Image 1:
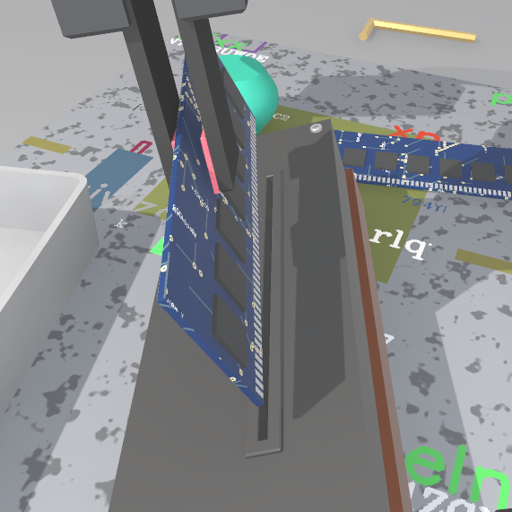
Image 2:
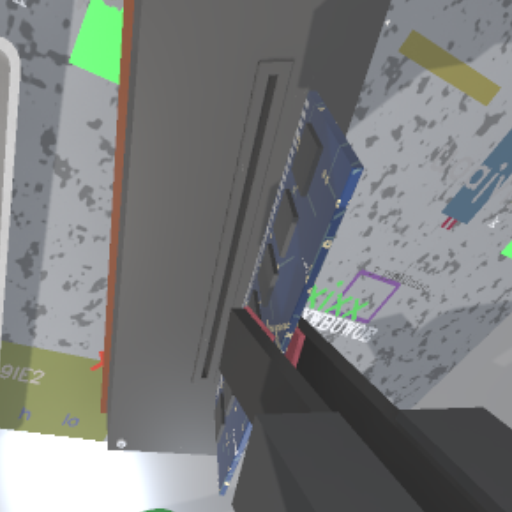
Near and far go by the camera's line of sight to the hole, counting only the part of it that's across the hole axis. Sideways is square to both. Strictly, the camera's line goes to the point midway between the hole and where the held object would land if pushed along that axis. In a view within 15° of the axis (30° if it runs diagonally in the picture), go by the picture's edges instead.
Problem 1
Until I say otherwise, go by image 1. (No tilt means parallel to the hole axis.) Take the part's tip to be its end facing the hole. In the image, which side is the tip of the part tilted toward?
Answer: Right
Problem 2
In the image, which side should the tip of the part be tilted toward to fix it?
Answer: Left
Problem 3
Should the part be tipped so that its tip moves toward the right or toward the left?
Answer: Its tip should move toward the left.
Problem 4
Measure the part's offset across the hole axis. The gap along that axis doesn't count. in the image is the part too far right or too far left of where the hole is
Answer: too far right
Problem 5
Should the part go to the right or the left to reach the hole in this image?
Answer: The left
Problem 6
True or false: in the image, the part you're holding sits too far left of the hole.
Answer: False
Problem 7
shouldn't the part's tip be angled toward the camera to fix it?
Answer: yes
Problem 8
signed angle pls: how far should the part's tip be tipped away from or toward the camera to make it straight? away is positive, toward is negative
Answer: -5°
